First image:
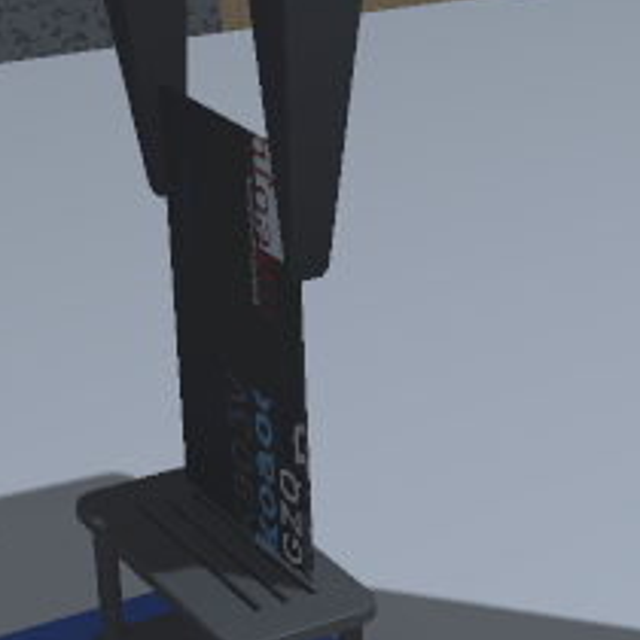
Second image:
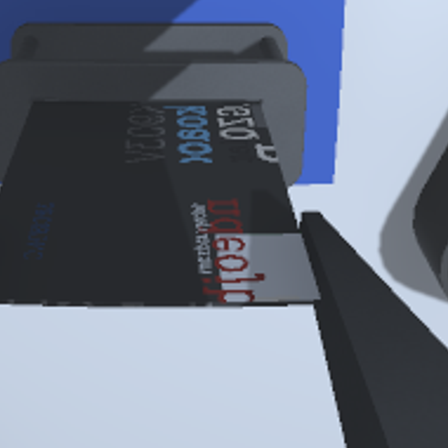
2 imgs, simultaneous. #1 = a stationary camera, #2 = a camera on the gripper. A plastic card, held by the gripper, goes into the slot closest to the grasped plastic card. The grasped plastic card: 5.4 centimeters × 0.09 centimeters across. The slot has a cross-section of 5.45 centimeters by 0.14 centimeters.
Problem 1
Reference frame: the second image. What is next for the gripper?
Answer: It's lined up and straight, so push it straight in.
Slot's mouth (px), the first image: (248, 538)
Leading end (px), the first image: (247, 528)
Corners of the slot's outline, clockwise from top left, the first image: (187, 490), (193, 488), (314, 589), (308, 591)
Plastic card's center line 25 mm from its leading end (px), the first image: (241, 416)
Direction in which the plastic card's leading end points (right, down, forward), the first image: [0.02, 0.89, 0.46]
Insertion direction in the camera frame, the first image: [0.02, 0.89, 0.46]
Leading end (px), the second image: (146, 107)
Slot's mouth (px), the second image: (146, 103)
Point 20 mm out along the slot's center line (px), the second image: (144, 135)
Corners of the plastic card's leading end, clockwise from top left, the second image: (37, 104), (254, 104), (254, 108), (37, 107)
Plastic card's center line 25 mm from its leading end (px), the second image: (144, 148)
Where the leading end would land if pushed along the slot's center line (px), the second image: (146, 103)
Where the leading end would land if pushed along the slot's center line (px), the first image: (248, 538)

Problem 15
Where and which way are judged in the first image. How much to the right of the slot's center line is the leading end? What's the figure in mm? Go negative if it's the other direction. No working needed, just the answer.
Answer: 0.0
